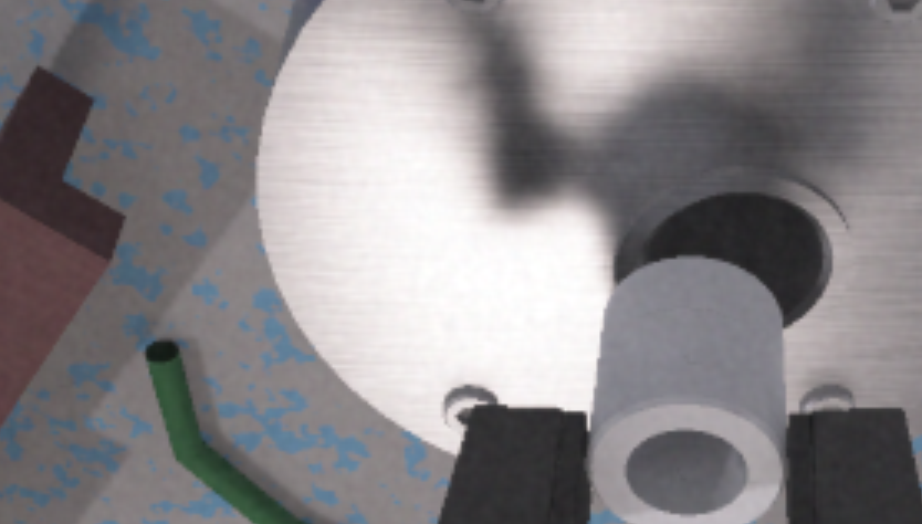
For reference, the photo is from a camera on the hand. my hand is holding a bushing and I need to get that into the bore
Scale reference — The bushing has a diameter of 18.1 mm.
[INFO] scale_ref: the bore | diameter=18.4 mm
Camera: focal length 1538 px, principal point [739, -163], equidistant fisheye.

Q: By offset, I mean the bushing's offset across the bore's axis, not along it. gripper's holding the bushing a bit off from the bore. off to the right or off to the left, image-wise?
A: to the left

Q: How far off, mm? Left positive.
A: 5.2 mm

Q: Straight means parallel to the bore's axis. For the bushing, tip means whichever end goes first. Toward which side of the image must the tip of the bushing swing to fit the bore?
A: Left

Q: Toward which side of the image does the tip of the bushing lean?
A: Right

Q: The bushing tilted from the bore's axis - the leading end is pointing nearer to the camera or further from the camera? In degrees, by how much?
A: Further, 4°

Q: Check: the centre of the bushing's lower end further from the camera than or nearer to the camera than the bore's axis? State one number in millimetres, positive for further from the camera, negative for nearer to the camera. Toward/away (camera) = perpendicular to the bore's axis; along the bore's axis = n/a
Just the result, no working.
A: 3.3

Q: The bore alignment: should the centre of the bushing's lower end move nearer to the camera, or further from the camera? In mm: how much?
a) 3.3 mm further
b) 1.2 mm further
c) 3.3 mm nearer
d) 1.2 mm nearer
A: c

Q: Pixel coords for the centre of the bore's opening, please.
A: [734, 270]

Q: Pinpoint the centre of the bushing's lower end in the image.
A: [692, 328]

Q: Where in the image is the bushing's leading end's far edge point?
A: [704, 394]

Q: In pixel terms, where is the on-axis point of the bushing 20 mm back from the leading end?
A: [686, 465]

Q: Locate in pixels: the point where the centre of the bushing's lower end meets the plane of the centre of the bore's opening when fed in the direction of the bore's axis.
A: [688, 303]
